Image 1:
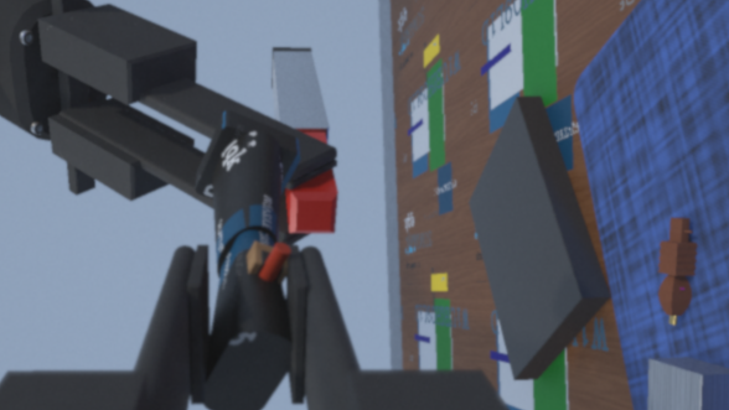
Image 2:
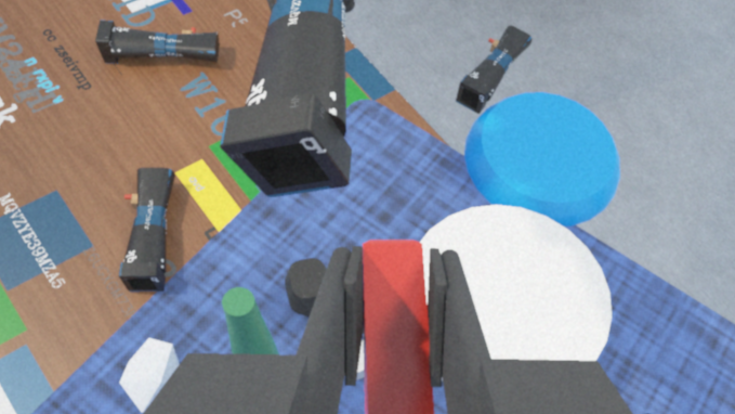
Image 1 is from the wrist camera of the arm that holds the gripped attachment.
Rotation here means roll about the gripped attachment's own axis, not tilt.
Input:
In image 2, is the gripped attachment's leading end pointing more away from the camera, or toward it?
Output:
toward

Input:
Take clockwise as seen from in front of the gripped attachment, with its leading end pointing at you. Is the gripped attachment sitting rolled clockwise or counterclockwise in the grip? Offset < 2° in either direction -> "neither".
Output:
counterclockwise

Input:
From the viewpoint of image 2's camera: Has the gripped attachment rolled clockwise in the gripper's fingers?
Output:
no
